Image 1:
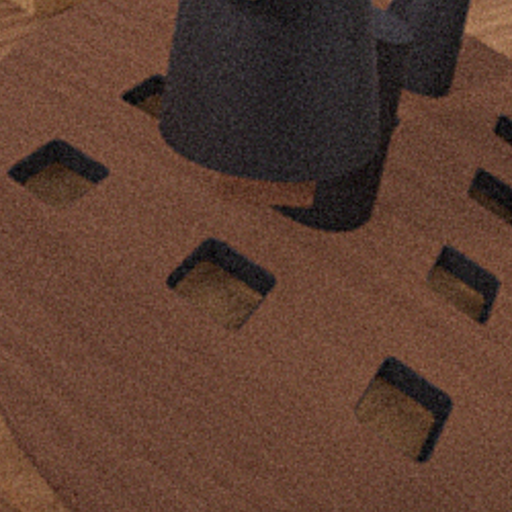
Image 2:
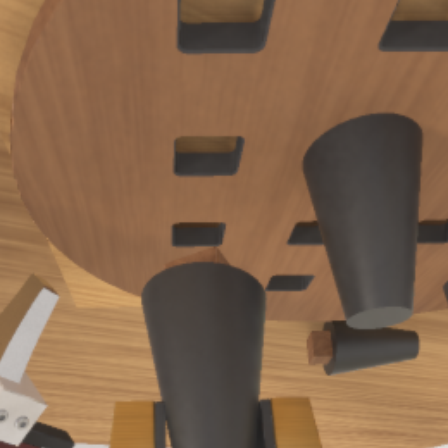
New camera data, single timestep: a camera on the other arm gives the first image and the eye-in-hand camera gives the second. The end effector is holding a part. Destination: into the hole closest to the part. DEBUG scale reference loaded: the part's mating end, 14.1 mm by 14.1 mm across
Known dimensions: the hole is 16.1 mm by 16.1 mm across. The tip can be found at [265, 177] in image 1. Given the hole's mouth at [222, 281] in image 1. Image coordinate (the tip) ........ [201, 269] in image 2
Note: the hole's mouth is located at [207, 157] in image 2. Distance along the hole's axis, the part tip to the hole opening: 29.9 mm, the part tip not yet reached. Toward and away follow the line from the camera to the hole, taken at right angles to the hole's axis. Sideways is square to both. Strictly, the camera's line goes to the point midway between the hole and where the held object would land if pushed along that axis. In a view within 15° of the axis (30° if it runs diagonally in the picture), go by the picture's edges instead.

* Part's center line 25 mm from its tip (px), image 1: [275, 24]
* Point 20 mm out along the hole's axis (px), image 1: [248, 209]
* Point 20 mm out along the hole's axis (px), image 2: [210, 229]
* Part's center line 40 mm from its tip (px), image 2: [212, 424]
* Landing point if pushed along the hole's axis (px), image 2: [198, 161]
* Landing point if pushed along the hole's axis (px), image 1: [222, 292]
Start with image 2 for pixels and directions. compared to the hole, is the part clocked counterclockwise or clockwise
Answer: counterclockwise
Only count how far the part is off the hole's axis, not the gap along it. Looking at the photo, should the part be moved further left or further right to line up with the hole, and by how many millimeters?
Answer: Further right, 2.4 mm
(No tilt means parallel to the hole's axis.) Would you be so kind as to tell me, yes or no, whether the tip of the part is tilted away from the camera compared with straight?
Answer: Yes
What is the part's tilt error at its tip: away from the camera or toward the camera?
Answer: The tip is off by 13° away from the camera.
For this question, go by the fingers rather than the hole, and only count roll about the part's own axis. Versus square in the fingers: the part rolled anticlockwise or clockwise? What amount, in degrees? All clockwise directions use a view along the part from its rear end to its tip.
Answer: Anticlockwise, 28 degrees
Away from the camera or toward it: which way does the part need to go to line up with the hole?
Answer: toward
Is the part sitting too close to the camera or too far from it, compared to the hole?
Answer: Too far
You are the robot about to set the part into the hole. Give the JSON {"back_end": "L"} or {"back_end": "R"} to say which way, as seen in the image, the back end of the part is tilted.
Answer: {"back_end": "R"}
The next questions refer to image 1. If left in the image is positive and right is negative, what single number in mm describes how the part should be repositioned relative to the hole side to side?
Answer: +0.8 mm
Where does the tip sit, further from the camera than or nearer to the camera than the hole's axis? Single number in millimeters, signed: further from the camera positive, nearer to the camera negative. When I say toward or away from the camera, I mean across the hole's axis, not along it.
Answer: -2.6
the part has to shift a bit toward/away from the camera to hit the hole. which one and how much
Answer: away, 2.6 mm
